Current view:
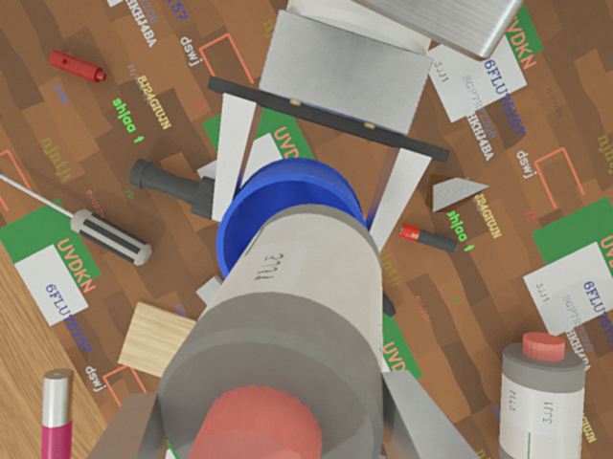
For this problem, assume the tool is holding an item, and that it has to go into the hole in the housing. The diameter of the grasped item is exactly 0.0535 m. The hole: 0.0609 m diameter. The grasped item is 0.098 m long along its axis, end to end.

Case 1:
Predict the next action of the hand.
Tilt the item's tail end 7° right and 7° toward the camera, pivoting on its leading end. Shift the item 9.7 mm left. Then guide it straight in.
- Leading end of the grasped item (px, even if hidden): (315, 264)
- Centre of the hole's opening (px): (292, 249)
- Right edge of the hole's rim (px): (362, 254)
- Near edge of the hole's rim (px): (297, 180)
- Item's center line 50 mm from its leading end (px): (292, 337)
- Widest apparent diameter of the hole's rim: 140 px
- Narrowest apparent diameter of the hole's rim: 132 px
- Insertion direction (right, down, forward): [0.02, -0.27, 0.96]
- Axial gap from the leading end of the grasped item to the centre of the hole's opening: 11.9 mm
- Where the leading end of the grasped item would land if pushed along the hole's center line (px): (314, 255)
